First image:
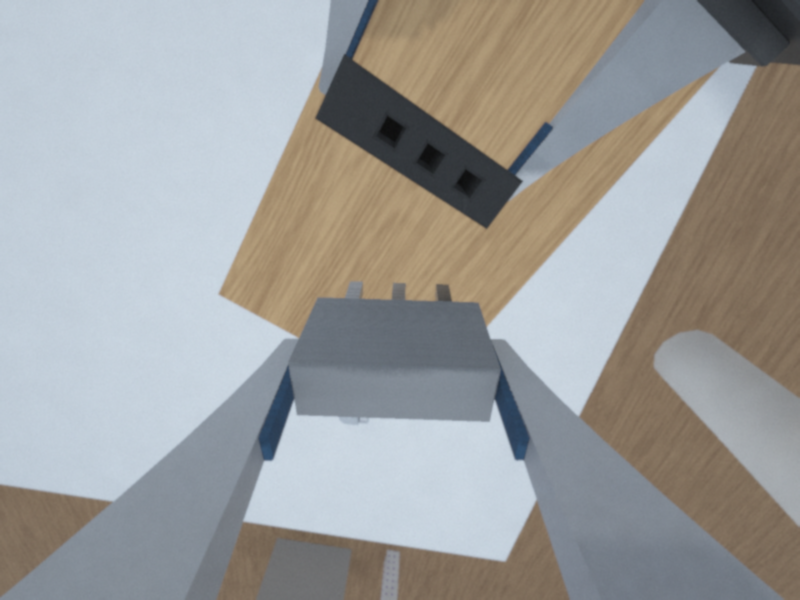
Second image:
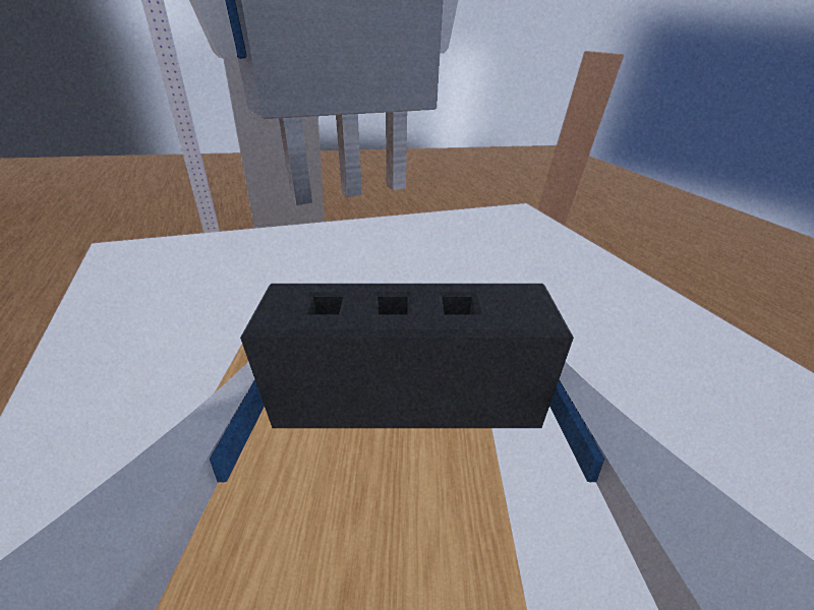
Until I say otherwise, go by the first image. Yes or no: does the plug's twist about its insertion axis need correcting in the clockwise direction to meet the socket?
Yes

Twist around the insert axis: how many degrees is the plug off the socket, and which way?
30.3°, counterclockwise

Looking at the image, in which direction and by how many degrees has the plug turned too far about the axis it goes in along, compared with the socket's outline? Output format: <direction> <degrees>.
counterclockwise 30.3

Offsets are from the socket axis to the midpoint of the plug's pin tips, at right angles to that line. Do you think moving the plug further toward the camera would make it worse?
No

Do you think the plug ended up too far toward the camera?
No

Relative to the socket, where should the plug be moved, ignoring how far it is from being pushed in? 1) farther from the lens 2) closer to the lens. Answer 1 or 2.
2

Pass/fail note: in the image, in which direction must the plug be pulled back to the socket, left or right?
Right

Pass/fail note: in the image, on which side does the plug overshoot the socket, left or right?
Left

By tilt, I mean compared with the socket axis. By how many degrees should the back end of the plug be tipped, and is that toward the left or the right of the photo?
2.0°, toward the right.

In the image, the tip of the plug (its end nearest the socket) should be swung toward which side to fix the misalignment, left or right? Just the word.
left

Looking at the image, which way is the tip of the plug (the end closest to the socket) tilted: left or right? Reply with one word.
right
